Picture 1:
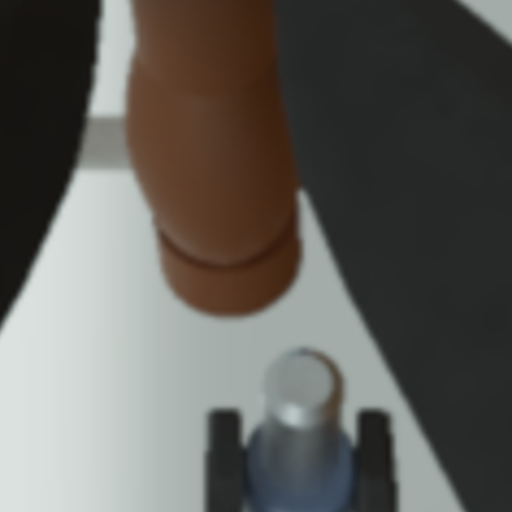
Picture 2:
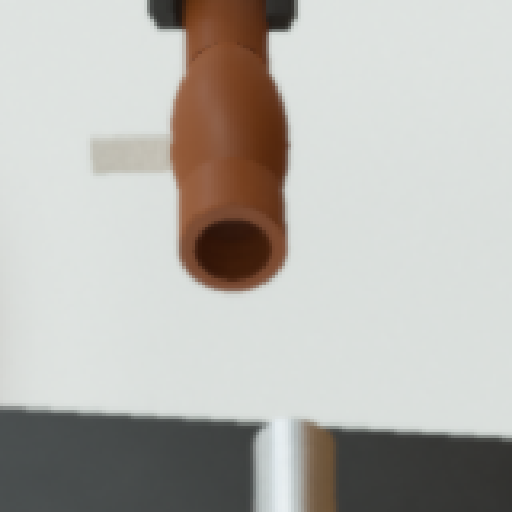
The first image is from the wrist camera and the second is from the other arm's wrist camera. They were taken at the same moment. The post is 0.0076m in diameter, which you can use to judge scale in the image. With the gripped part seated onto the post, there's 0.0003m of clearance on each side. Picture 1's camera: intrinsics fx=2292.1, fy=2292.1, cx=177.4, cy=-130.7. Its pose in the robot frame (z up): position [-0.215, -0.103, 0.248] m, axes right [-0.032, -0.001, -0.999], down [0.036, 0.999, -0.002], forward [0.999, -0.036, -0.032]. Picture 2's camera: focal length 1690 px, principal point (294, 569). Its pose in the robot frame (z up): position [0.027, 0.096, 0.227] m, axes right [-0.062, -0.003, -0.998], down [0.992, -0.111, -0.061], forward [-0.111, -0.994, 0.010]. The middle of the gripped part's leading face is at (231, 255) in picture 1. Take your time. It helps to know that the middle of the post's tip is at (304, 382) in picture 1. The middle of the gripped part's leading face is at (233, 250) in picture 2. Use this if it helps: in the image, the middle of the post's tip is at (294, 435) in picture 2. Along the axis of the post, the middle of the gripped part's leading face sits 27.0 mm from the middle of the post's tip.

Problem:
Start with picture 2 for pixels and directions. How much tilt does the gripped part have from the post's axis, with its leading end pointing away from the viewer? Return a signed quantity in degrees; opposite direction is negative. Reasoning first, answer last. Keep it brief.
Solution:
Leading end at (233, 250)
30 mm back along its center line: (228, 93)
If it were straight, that would be at (238, 76)
The difference has a component of 16.8 px away from the viewer
At about 7.13 px/mm, that's 16.8 / 7.13 = 2.4 mm
Its tail end leans asin(2.4 / 30) = 5° that way, so its leading end points toward the viewer
Answer: -5
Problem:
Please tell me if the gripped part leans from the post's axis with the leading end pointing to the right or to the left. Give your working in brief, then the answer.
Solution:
Leading end at (233, 250)
30 mm back along its center line: (228, 93)
If it were straight, that would be at (238, 76)
The difference has a component of 10.7 px to the left
At about 8.52 px/mm, that's 10.7 / 8.52 = 1.3 mm
Its tail end leans asin(1.3 / 30) = 2° that way, so its leading end points to the right
Answer: right
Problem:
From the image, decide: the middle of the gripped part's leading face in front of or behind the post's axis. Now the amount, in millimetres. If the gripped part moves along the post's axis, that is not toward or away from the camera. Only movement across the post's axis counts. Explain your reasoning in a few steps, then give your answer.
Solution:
Picture 2: leading end at (233, 250), post at (294, 435)
Picture 1: leading end at (231, 255), post at (304, 382)
Let g be the gap along the axis, d the offset away from picture 2's camera, and s the offset to the right in picture 2
s ≈ -6.5 mm
In picture 2 it looks 19.6 mm out along the axis: 0.74 g - 0.67 d - 0.02 s = 19.6
In picture 1 it looks 9.8 mm out along the axis: 0.35 g + 0.93 d + 0.09 s = 9.8
Solving: g = 27.2 mm, d = 0.9 mm
Answer: behind, 0.9 mm
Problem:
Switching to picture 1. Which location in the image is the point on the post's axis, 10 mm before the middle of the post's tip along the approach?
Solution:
(306, 340)
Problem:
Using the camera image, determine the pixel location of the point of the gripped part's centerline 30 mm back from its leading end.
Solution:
(209, 55)
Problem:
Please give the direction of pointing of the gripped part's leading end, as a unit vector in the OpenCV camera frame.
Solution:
[0.07, 0.61, 0.79]
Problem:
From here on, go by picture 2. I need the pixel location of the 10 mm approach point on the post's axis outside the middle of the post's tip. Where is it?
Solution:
(294, 360)
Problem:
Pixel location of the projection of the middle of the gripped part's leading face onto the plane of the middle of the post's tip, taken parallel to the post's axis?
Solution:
(226, 440)
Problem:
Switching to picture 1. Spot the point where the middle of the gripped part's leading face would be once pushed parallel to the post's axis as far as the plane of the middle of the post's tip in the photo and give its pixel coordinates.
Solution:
(233, 374)
